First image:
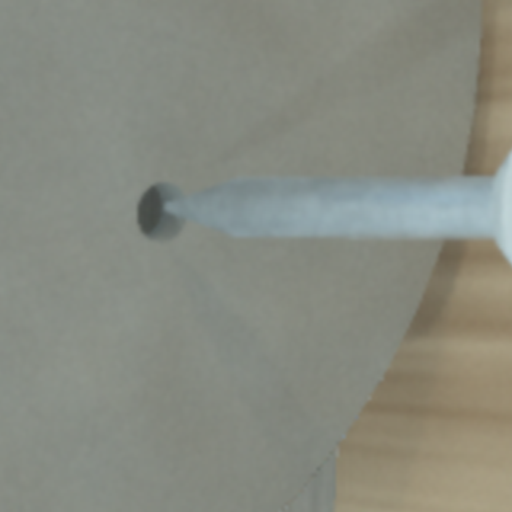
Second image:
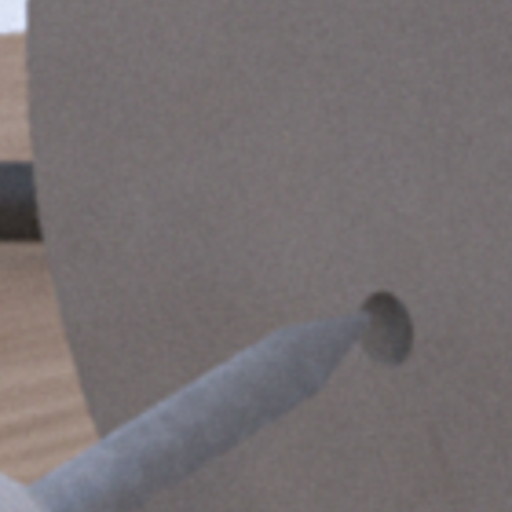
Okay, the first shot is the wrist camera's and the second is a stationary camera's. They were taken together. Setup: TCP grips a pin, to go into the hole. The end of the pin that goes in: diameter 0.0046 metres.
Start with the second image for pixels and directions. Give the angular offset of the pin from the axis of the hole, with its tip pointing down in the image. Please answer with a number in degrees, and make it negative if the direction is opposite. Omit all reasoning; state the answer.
-16

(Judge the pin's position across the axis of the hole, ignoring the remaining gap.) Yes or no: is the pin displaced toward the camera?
Yes
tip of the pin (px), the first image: [166, 207]
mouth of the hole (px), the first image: [162, 212]
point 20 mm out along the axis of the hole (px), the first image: [325, 234]
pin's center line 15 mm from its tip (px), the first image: [324, 207]
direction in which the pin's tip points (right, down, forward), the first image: [-0.92, 0.01, 0.40]
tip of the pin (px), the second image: [367, 316]
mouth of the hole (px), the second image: [385, 329]
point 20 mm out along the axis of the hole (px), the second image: [155, 376]
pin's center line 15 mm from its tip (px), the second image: [212, 415]
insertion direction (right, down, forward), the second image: [0.68, -0.06, 0.73]
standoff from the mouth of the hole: 2.3 mm
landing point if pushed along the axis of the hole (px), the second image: [392, 311]
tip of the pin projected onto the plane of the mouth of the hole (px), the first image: [149, 205]
